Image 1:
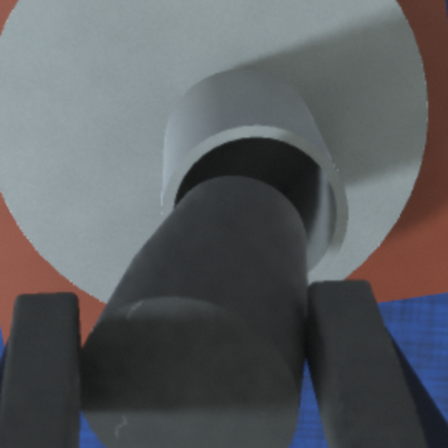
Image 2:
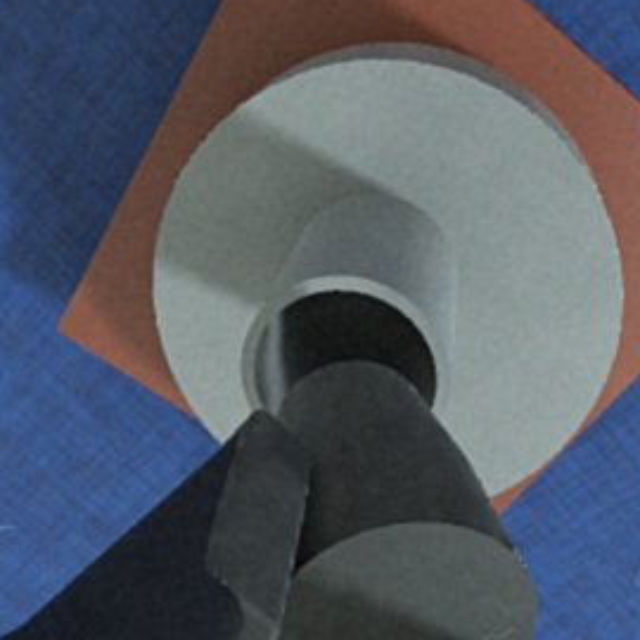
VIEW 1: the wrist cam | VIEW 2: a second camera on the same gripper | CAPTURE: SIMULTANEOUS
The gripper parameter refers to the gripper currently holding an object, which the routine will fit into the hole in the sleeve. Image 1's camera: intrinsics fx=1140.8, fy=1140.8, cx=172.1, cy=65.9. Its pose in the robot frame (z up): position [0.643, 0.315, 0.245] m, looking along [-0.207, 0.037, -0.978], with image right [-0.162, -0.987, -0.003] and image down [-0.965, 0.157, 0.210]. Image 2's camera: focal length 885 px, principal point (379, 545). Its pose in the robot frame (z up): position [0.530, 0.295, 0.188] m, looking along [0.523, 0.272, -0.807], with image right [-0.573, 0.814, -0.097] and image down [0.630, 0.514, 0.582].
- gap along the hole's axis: 0.0100 m
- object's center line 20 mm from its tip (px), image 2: (374, 522)
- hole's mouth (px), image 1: (254, 215)
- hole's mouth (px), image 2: (344, 380)
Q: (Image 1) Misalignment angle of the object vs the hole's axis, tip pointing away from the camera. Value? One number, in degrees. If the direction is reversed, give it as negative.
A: -6
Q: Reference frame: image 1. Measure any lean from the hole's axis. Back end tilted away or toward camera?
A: away
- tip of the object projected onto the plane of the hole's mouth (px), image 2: (359, 396)
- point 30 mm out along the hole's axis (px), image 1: (270, 294)
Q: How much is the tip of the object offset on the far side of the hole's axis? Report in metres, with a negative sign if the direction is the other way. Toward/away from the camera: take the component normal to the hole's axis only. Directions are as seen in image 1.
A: -0.0008
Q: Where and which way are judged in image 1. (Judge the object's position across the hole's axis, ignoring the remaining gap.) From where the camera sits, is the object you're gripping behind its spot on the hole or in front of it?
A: In front
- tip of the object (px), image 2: (350, 431)
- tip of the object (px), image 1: (238, 237)
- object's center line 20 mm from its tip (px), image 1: (213, 311)
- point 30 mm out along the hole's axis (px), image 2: (309, 498)
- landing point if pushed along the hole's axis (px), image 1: (234, 214)
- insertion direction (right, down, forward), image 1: [0.00, -0.21, 0.98]
